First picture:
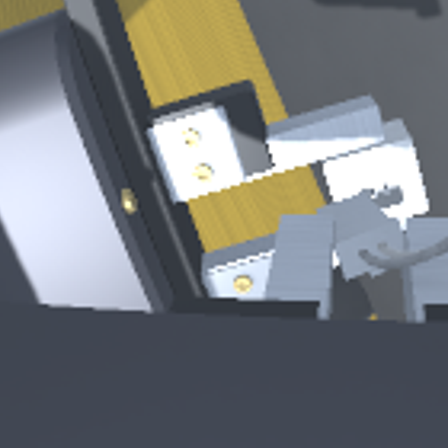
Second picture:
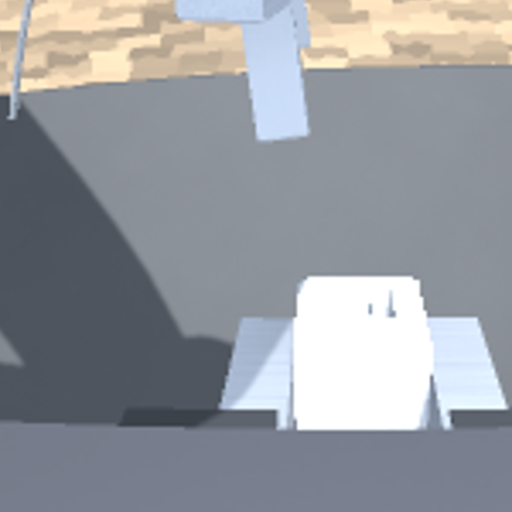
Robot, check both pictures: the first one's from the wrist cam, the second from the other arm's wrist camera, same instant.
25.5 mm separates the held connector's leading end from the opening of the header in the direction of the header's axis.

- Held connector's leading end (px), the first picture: x=344, y=214
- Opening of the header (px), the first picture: x=381, y=196
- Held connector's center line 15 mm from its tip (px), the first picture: x=363, y=238
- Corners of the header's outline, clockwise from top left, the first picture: x=357, y=190, x=399, y=178, x=406, y=202, x=364, y=215
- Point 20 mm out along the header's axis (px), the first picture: x=396, y=238
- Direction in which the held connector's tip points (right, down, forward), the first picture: [-0.22, -0.22, 0.95]
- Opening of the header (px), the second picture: x=371, y=300
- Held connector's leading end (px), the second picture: x=285, y=134
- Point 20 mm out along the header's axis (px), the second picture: x=374, y=158
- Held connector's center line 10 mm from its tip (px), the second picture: x=273, y=46
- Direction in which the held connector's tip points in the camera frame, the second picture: [0.12, 0.93, 0.34]
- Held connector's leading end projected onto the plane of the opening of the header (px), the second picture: x=291, y=330
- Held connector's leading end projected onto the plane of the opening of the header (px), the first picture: x=333, y=162
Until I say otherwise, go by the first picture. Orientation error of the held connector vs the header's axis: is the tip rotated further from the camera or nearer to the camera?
Further
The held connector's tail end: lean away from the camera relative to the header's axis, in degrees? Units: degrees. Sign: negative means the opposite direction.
-7
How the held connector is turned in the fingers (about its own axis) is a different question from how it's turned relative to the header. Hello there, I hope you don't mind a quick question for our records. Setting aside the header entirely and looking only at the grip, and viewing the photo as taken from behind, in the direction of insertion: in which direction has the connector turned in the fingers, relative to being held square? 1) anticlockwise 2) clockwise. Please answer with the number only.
1
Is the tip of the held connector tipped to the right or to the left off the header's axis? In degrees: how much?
Left, 9°
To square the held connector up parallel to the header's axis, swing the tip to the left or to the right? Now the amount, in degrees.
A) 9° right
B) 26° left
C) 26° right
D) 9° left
A
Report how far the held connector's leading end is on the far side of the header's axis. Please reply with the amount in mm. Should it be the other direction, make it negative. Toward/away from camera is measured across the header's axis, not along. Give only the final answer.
-10
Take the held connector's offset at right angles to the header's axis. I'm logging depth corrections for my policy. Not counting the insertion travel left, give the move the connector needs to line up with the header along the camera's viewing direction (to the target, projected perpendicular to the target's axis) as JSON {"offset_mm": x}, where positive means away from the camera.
{"offset_mm": 10}
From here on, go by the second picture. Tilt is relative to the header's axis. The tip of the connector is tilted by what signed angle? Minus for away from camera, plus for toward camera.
+9°
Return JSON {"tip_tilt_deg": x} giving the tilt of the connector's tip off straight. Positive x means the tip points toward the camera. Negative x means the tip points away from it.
{"tip_tilt_deg": 9}
